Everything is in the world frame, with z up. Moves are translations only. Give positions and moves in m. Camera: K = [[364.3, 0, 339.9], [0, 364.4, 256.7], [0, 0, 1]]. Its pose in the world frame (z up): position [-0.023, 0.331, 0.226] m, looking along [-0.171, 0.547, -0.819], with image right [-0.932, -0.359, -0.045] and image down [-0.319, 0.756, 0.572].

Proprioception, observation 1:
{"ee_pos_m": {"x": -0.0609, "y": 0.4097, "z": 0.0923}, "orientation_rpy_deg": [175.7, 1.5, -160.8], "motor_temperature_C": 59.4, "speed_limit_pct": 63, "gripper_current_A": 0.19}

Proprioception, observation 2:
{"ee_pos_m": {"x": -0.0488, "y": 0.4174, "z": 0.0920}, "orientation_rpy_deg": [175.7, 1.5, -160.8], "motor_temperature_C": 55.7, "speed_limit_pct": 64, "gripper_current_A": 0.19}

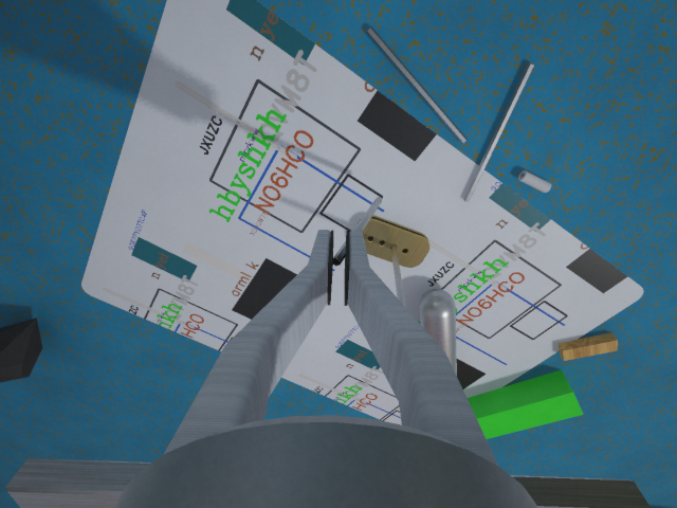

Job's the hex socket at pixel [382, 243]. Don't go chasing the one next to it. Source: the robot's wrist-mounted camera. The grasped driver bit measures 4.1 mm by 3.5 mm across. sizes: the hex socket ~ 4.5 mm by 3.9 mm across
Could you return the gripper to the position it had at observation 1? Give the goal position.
{"x": -0.0609, "y": 0.4097, "z": 0.0923}

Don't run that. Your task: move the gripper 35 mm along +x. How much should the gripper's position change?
{"x": 0.0350, "y": 0.0000, "z": 0.0000}
